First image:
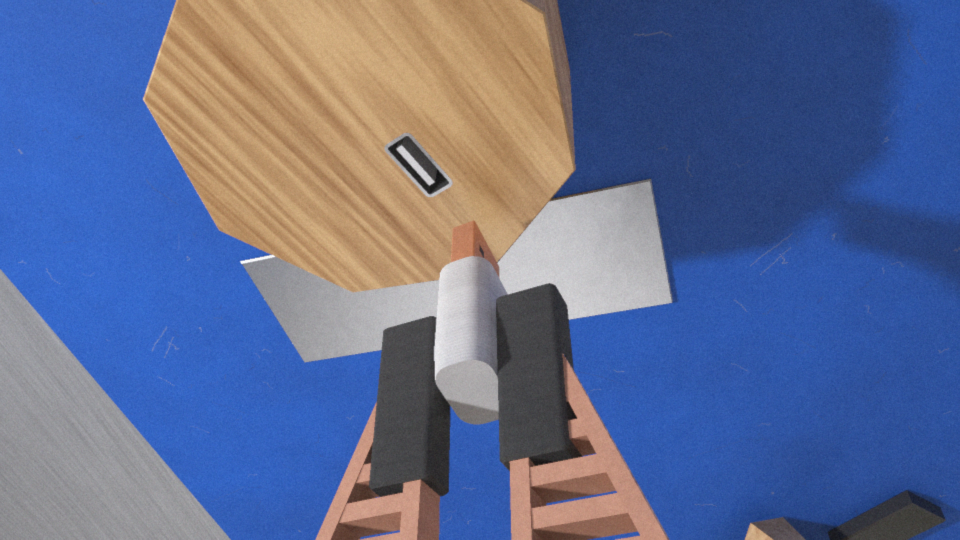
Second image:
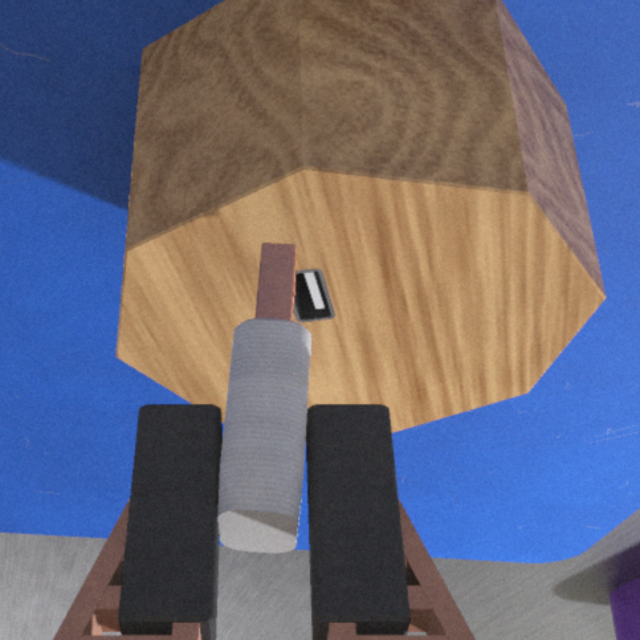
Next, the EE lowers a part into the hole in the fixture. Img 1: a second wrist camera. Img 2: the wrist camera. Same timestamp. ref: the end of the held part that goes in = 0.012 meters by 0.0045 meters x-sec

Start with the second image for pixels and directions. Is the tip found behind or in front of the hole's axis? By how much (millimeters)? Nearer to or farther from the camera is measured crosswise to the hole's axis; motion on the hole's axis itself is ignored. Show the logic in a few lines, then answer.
The second image: tip at [278, 269], hole at [308, 296]
The first image: tip at [476, 247], hole at [418, 165]
Let g be the gap along the axis, d the offset away from the second image's camera, and s the offset to the right in the second image
s ≈ -4.2 mm
In the second image it looks -3.7 mm out along the axis: 0.83 g + 0.56 d + 0.01 s = -3.7
In the first image it looks 12.3 mm out along the axis: 0.56 g - 0.64 d + 0.53 s = 12.3
Solving: g = 6.9 mm, d = -16.7 mm
So: in front, 16.7 mm
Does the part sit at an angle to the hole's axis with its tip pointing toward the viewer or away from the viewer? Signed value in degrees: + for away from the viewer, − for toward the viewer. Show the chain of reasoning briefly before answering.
If it were straight, the part would be seen about 54° from end-on
It's seen about 55° from end-on
Its rear end leans 55 - 54 = 1° away from the viewer, so its tip points toward the viewer
So: -1
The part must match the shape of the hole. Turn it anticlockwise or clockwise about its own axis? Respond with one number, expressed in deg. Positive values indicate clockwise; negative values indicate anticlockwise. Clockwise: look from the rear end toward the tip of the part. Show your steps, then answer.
Across its tip, its midline runs from [261, 268] to [295, 270]
Matched to the hole, that would run from [262, 270] to [295, 267]
So it's rolled about 13° clockwise
So: -13
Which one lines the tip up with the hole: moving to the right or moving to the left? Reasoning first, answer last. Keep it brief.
Tip at [278, 269], hole at [308, 296]
Gap along the axis ≈ 6.9 mm
Pushed straight in, it lands at [278, 227]
Its miss has a component of 29.2 px to the left
Scale that way ≈ 7.0 px/mm
Offset = 29.2 / 7.0 = 4.2 mm
So: right
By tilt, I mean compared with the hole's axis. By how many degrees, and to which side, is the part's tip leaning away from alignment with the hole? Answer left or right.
4 degrees, right
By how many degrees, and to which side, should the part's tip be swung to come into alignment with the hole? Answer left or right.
4 degrees, left
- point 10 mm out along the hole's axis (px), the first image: [411, 197]
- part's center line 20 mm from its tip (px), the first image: [475, 318]
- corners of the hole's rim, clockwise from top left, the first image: [386, 148], [407, 134], [450, 183], [429, 195]
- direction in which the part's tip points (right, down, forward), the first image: [0.01, -0.62, 0.78]
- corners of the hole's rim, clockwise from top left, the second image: [284, 274], [317, 270], [332, 316], [300, 320]
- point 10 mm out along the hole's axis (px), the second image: [310, 353]
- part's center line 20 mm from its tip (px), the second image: [268, 403]
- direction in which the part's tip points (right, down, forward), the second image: [0.07, -0.87, 0.49]
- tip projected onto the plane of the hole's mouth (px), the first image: [478, 225]
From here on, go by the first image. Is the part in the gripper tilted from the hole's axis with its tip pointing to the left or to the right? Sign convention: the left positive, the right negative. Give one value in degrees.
+3
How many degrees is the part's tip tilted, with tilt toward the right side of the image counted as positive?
-3°
